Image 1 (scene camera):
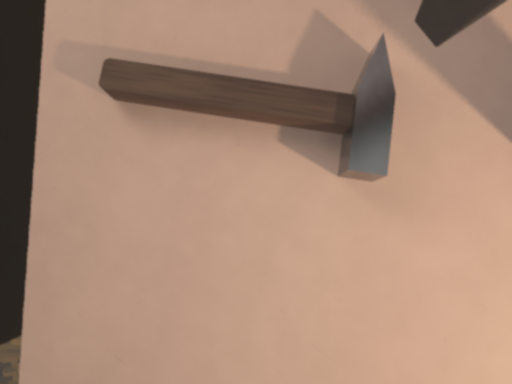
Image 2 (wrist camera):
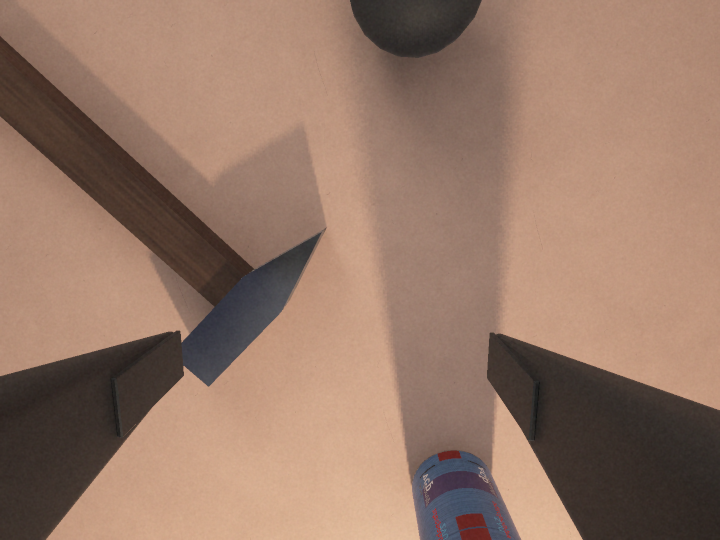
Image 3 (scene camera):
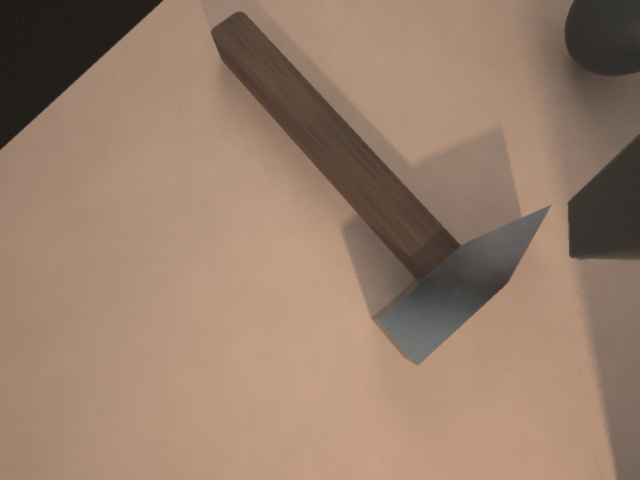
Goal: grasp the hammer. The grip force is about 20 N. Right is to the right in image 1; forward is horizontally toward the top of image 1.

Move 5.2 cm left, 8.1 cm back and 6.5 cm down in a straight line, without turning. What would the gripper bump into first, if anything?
Nothing
